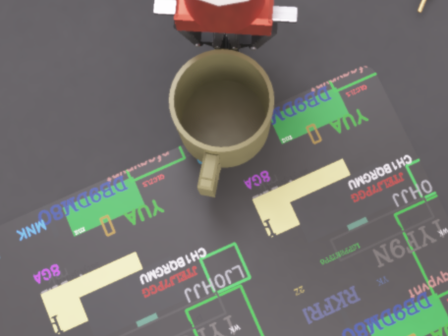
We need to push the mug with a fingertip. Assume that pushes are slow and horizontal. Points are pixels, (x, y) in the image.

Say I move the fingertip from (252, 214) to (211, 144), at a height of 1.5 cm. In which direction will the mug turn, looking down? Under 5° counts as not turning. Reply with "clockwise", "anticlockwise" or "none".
clockwise

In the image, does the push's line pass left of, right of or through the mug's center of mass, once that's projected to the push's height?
Left of it

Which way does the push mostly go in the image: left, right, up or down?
up
